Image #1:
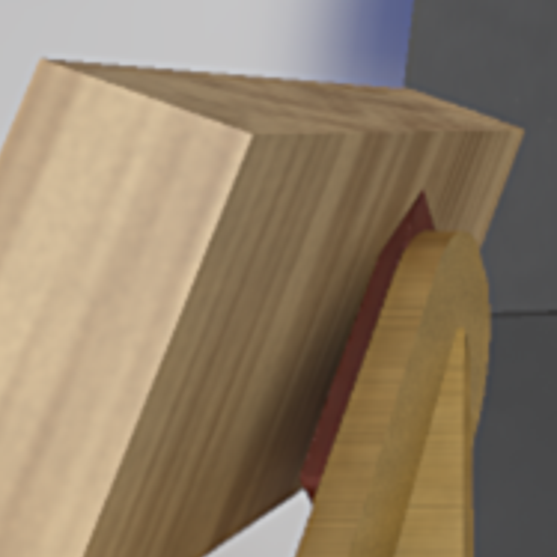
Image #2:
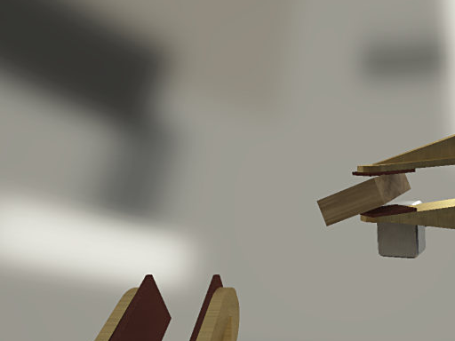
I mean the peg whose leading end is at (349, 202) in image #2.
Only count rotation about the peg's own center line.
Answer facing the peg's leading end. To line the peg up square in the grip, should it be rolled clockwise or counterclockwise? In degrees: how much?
19 degrees clockwise
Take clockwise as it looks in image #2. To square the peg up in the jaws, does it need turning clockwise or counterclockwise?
clockwise
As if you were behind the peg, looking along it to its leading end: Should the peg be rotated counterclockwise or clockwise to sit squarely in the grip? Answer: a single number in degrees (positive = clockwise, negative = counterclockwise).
-19
